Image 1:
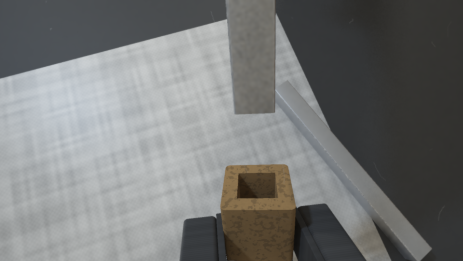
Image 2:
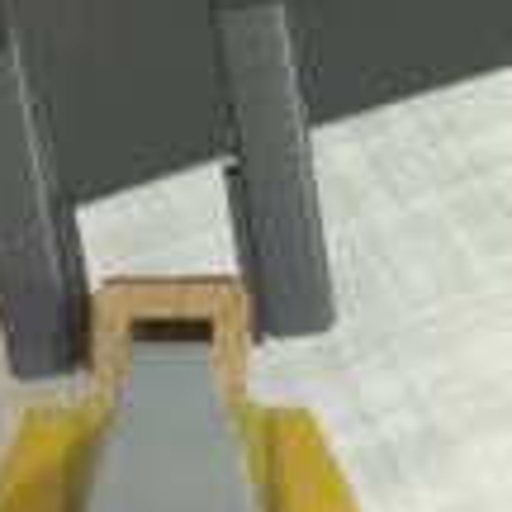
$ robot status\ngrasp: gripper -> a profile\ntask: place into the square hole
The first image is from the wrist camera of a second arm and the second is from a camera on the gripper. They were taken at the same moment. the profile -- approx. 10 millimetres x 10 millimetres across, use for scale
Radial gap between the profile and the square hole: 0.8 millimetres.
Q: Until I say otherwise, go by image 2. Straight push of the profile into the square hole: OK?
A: Yes. It's lined up and straight, so slide it straight in.
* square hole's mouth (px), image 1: [256, 184]
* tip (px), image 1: [254, 105]
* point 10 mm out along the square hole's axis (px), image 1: [256, 157]
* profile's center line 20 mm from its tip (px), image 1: [251, 22]
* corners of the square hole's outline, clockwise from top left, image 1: [238, 173], [275, 172], [278, 198], [236, 198]
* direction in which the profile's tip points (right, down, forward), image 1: [0.07, 0.88, 0.47]
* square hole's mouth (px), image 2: [170, 361]
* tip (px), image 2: [170, 384]
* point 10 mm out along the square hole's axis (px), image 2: [170, 369]
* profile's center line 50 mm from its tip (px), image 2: [170, 454]
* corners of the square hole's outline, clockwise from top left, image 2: [126, 318], [214, 318], [214, 405], [127, 405]
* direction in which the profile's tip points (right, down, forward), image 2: [0.00, -0.18, 0.98]
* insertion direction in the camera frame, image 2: [0.00, -0.18, 0.98]
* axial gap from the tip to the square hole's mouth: 25.9 mm
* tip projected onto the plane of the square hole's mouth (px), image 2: [170, 361]
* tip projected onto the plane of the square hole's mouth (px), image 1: [256, 184]
